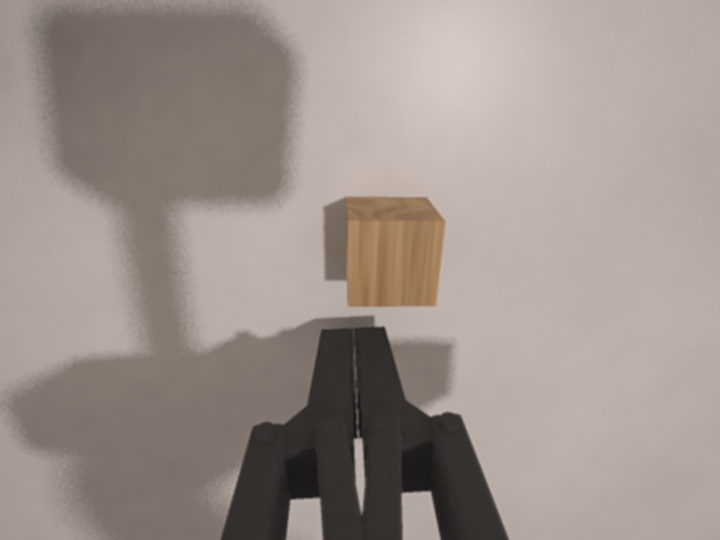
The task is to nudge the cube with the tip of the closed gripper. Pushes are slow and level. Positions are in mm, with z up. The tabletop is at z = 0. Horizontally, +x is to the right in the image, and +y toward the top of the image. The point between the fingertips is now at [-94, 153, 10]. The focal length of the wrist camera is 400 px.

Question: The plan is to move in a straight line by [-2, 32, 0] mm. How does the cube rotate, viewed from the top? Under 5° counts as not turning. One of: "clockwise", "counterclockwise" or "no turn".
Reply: clockwise
